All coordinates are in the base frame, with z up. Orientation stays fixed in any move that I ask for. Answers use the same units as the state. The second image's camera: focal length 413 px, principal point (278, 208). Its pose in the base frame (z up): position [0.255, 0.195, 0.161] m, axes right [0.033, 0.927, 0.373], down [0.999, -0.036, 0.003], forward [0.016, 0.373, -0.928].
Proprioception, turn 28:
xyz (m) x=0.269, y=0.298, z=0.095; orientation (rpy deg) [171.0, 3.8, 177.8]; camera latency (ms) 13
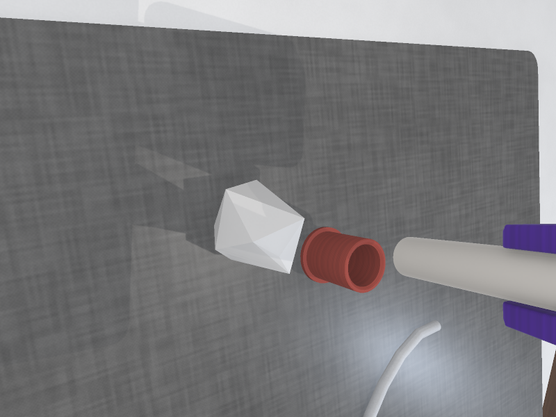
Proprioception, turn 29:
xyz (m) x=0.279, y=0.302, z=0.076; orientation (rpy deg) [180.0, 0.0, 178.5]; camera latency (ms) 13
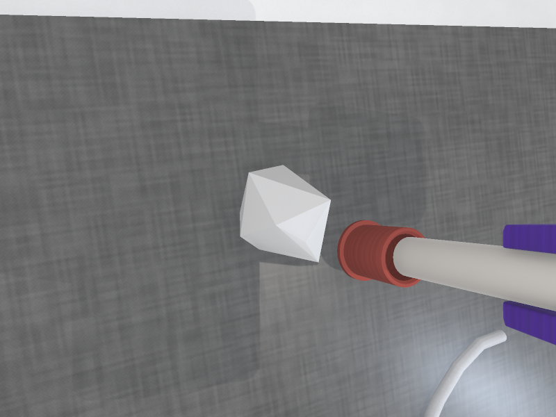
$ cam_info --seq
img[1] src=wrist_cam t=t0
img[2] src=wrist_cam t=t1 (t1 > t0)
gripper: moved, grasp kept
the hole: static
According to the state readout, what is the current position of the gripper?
x=0.279, y=0.302, z=0.076
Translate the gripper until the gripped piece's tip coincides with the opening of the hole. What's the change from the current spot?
x=0.000, y=-0.001, z=0.000
